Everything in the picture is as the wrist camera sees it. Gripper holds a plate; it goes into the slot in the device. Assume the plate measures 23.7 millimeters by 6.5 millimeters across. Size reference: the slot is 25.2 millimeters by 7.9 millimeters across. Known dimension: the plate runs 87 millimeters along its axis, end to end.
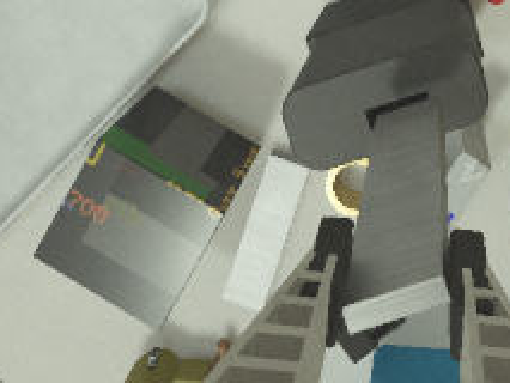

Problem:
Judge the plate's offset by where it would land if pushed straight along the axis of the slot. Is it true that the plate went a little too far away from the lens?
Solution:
No
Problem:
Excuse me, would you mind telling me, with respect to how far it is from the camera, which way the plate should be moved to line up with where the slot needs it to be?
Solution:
Farther from the camera
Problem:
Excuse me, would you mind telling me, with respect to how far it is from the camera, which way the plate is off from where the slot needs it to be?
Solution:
Too near the camera
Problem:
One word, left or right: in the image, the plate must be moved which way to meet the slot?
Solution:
left
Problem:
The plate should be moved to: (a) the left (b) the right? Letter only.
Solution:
a
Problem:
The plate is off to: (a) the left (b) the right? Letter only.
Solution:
b
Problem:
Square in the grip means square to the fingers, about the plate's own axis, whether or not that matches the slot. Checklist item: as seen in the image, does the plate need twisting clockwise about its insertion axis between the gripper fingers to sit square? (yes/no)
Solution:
Yes
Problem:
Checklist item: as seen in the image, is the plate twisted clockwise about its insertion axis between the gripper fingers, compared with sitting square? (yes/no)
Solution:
No
